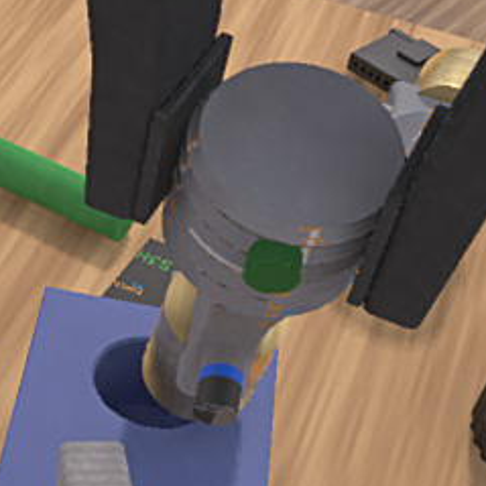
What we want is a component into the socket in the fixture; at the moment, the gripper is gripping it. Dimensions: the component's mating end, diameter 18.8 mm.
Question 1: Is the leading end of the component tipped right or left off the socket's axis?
left
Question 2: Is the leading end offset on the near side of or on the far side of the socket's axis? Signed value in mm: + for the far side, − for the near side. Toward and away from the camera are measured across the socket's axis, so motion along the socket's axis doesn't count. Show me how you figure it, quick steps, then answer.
Leading end at (197, 373), socket at (155, 381)
Gap along the axis ≈ 4.8 mm
Pushed straight in, it lands at (192, 393)
Its miss has a component of 3.3 px to the near side
Scale that way ≈ 4.16 px/mm
Offset = 3.3 / 4.16 = 0.8 mm
Answer: -0.8
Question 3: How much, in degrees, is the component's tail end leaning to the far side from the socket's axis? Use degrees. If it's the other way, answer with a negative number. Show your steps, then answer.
If it were straight, the component would be seen about 47° from end-on
It's seen about 32° from end-on
Its tail end leans 47 - 32 = 15° to the near side, so its leading end points to the far side
Answer: -15
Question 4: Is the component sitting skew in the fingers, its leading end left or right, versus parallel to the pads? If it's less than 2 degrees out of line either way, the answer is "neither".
left
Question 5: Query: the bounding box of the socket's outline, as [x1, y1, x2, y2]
[94, 338, 216, 425]
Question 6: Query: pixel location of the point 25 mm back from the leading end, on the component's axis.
(235, 290)
